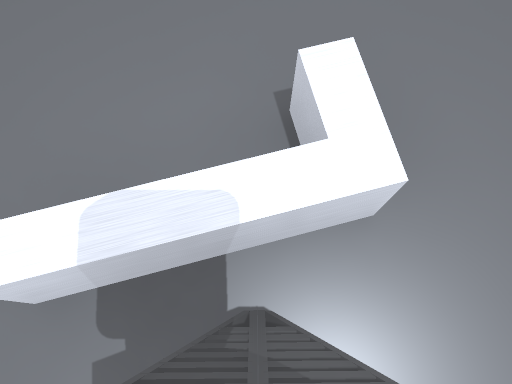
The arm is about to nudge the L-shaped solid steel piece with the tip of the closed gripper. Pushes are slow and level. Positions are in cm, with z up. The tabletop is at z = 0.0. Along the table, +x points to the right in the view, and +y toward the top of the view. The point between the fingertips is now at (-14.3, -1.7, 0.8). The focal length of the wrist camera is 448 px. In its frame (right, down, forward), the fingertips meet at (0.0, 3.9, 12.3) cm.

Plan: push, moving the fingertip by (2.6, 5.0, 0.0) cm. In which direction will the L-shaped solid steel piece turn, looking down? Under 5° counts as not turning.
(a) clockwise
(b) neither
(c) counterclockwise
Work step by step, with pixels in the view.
The push goes from (257, 335) to (343, 165).
In the view, it goes mostly up.
The center of mass is at (224, 199). Projected to the push's height, it's at (226, 208).
The push's line passes right of the center of mass.
Pushing up, right of the center of mass, turns it counterclockwise.
Answer: c
